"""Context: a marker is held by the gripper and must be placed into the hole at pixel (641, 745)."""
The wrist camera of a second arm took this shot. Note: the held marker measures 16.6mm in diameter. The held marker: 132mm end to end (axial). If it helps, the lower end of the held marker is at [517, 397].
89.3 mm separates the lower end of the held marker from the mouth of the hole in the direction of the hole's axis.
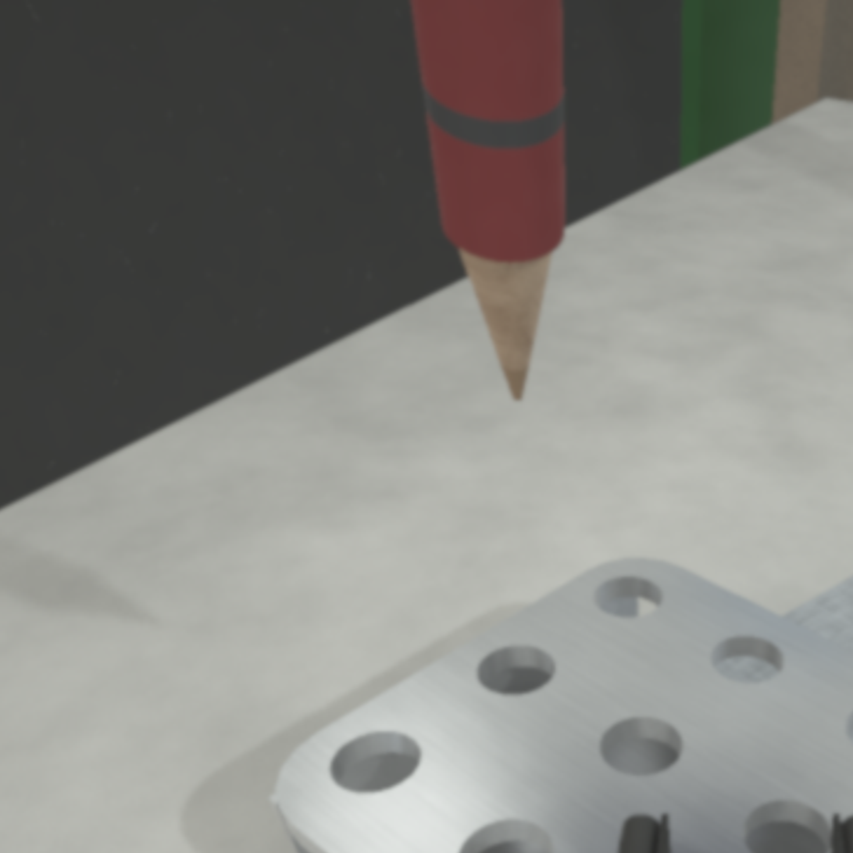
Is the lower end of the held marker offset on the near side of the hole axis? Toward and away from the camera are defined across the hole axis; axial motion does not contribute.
yes
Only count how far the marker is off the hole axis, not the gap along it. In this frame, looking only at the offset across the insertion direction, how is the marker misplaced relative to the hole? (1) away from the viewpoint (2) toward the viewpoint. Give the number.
2
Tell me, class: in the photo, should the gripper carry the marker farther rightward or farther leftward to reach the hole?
It should carry it farther rightward.
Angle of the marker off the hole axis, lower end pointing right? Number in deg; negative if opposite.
-3
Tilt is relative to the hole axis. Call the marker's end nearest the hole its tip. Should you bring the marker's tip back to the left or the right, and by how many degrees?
The right, 3°
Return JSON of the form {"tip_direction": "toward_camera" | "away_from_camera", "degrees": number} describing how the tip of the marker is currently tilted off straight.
{"tip_direction": "away_from_camera", "degrees": 18}
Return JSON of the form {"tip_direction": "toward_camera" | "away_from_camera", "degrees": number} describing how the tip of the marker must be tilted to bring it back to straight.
{"tip_direction": "toward_camera", "degrees": 18}
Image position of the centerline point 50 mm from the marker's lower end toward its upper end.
[492, 69]
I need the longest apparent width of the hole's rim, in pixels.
83 px
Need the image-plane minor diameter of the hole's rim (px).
58 px
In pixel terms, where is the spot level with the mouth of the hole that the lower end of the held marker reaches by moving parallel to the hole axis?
[559, 763]
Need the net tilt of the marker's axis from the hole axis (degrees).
18 deg
